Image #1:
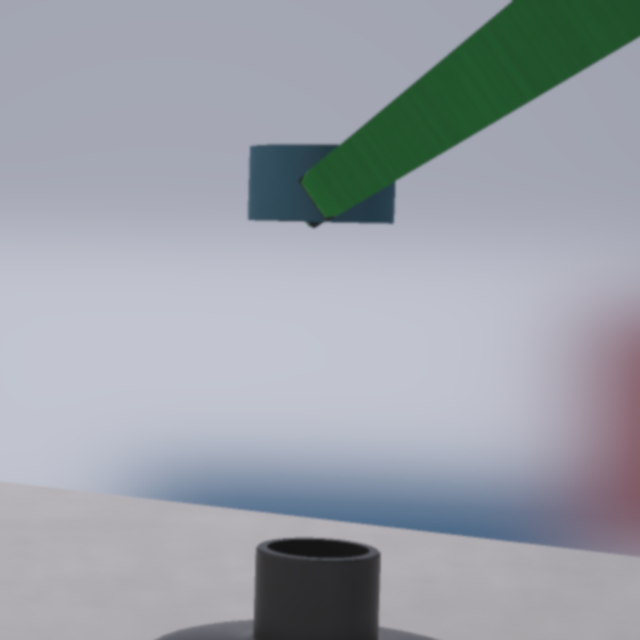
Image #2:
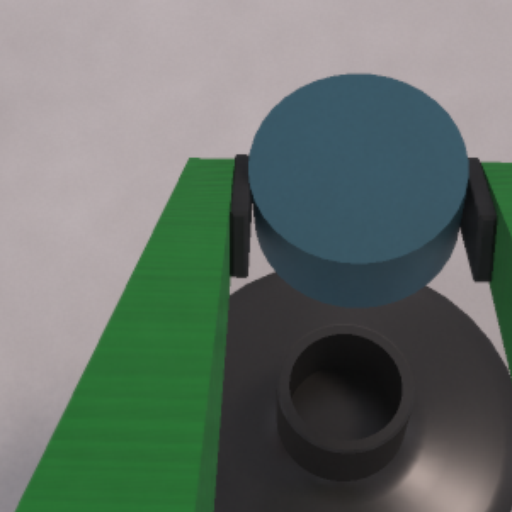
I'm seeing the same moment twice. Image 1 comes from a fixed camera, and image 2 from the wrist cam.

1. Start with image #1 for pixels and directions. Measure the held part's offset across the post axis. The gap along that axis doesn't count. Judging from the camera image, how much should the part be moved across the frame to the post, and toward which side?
1.6 mm toward the right
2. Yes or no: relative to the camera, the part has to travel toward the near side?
No
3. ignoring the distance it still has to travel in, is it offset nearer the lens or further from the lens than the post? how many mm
nearer the lens, 1.9 mm
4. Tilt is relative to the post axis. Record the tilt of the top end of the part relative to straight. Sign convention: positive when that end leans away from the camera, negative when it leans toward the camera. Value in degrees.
-3°
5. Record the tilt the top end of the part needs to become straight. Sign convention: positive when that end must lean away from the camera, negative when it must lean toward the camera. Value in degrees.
3°
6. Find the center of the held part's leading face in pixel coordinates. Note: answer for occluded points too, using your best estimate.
(320, 222)
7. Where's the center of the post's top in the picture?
(318, 548)
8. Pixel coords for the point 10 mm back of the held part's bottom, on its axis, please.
(322, 170)
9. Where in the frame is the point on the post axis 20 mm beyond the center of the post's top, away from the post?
(321, 447)
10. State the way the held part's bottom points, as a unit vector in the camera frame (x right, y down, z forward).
[-0.02, 1.00, 0.10]
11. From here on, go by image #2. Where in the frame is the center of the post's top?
(345, 386)
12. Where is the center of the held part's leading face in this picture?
(356, 215)
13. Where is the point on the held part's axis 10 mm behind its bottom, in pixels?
(357, 180)
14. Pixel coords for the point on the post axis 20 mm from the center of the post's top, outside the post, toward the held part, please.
(351, 344)
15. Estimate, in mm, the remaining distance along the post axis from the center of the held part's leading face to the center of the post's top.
64.0 mm
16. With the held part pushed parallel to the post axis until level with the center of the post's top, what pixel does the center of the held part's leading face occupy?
(335, 376)
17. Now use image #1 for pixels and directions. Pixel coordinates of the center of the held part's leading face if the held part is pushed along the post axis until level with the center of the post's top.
(309, 549)
